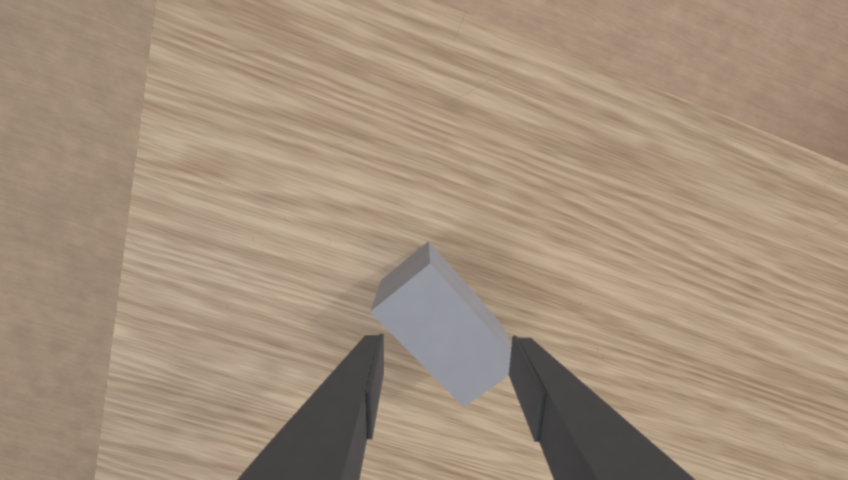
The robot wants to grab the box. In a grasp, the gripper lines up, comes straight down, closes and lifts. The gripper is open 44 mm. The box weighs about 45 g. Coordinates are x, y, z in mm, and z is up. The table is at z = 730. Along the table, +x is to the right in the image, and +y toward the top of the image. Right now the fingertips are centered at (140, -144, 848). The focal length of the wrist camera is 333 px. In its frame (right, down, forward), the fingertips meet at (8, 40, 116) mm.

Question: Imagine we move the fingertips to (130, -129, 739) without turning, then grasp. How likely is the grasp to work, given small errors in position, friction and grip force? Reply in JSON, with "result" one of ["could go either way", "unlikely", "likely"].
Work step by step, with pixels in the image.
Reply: Open fingertips: (386, 236) and (453, 237)
Their height above the table: 9 mm
Way in: clear.
The fingers overlap it by 39 mm from their tips.
They only catch its edge, so the first finger pushes it aside.
Answer: {"result": "unlikely"}

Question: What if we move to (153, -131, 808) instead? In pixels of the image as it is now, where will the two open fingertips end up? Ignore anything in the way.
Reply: (420, 277) and (517, 279)

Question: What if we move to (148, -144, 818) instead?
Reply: (409, 313) and (510, 315)

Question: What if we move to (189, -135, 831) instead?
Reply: (512, 308) and (623, 310)

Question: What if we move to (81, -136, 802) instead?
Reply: (268, 283) and (361, 285)

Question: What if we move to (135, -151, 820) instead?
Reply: (380, 329) and (481, 331)

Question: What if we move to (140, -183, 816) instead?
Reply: (394, 386) and (487, 388)

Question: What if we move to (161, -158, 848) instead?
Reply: (444, 387) and (566, 389)
